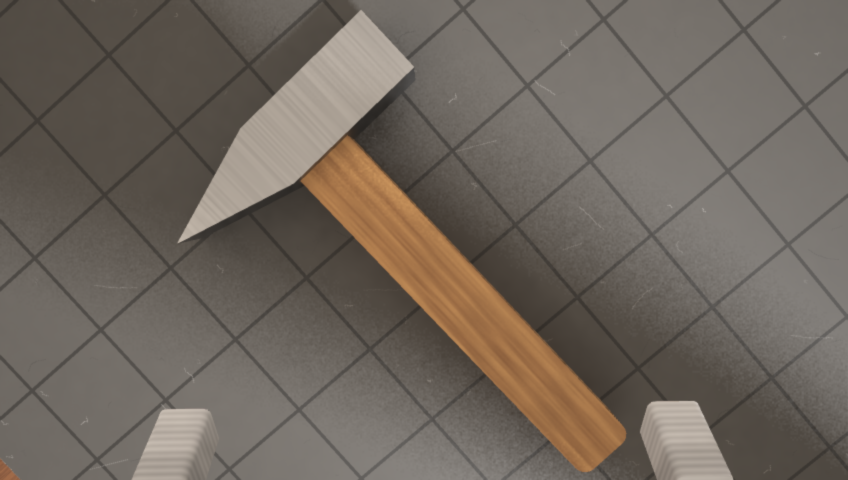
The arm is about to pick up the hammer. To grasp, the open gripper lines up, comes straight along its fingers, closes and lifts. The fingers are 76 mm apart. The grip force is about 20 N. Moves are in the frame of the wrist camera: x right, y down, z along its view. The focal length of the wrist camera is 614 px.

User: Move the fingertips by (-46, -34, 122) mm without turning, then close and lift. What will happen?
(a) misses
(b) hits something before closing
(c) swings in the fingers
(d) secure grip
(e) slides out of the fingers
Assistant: b

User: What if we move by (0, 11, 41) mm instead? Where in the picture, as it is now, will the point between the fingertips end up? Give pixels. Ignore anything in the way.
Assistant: (427, 414)

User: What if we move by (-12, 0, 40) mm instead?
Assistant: (378, 372)

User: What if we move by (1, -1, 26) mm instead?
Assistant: (432, 382)

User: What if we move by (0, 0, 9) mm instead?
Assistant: (428, 409)

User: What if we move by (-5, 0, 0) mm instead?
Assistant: (399, 420)

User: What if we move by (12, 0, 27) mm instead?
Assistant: (482, 384)

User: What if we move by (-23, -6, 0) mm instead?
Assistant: (300, 385)

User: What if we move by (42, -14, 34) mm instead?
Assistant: (606, 317)
